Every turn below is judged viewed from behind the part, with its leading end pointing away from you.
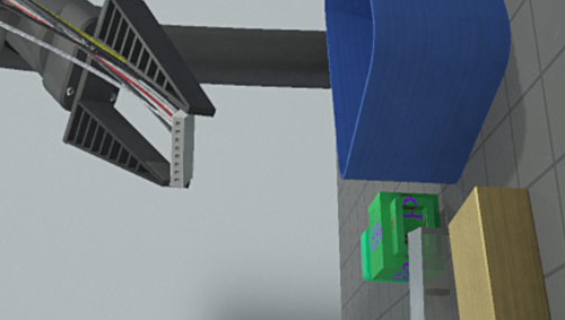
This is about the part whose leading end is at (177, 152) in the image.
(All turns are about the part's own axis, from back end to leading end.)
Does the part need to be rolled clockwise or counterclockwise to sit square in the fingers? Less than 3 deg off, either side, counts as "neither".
counterclockwise
